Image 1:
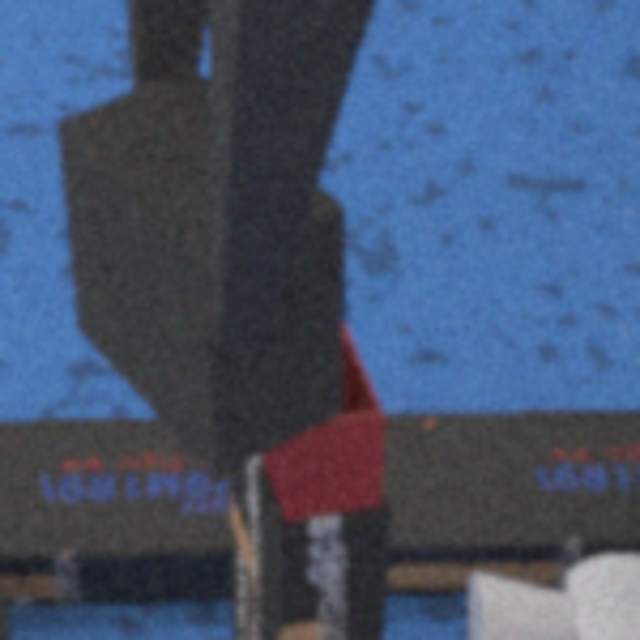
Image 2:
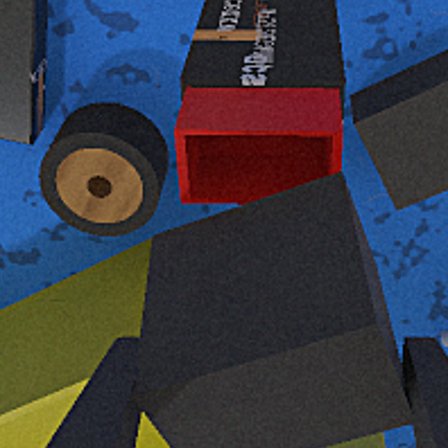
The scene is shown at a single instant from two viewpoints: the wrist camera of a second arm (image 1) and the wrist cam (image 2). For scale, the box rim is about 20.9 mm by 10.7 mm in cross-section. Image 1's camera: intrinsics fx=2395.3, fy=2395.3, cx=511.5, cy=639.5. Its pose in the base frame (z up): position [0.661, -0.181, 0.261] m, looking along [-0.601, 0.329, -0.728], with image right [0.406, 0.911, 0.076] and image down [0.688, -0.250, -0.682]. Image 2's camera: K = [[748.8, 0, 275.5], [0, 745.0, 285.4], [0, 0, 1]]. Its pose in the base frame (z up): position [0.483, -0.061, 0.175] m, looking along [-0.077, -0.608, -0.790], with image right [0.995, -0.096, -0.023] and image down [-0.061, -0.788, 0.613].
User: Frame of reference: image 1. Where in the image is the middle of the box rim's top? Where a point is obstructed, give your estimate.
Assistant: (311, 361)
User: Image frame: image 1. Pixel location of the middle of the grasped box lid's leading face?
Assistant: (209, 373)
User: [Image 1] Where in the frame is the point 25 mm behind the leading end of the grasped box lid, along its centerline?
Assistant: (201, 194)
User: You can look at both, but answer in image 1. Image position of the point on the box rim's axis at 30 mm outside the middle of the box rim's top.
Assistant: (315, 130)
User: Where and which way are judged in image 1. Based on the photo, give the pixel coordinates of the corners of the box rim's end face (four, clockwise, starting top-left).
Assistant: (239, 308), (332, 294), (385, 415), (288, 431)
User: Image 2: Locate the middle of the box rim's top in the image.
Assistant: (259, 168)
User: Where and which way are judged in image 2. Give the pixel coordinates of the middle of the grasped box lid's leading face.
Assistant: (267, 248)
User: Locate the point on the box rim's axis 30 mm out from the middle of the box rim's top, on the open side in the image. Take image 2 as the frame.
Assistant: (246, 320)
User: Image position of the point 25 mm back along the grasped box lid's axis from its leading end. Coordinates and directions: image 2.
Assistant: (276, 383)
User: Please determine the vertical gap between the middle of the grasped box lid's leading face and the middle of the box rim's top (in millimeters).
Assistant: 1 mm
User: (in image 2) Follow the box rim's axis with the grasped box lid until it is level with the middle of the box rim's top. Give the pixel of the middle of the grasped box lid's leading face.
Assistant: (267, 243)
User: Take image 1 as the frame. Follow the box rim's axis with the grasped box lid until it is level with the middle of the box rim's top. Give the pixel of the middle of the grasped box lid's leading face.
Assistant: (209, 383)
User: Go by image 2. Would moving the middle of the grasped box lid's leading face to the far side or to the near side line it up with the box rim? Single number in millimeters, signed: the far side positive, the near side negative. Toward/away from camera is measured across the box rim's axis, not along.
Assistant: -11
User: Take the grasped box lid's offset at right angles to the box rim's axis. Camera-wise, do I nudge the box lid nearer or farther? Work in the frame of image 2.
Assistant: nearer
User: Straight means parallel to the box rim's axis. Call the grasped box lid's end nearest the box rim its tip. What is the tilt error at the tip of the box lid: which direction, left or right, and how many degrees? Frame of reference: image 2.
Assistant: Left, 4°
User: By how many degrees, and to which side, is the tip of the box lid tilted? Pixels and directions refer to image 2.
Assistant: 4° to the left
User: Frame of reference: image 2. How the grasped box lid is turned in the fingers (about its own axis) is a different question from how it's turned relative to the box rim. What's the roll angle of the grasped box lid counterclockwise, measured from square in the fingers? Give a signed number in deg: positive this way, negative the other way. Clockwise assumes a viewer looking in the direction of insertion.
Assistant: +20
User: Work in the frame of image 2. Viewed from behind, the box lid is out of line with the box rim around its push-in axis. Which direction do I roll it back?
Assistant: Clockwise
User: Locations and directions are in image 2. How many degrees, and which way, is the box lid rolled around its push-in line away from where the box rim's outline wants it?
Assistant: 20° counterclockwise.
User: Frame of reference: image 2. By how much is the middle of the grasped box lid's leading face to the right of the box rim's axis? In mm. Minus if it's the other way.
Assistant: +2
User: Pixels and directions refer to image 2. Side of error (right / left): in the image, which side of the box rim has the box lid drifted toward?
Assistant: Right
